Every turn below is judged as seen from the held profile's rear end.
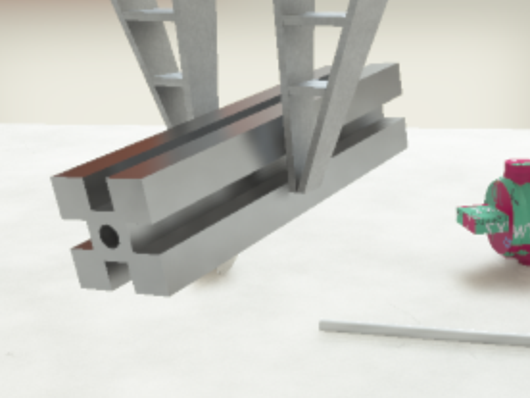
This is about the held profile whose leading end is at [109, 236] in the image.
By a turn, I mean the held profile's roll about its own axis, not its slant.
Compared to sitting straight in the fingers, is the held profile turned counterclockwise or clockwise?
clockwise
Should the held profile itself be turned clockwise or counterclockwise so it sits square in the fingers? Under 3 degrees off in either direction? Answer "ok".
counterclockwise
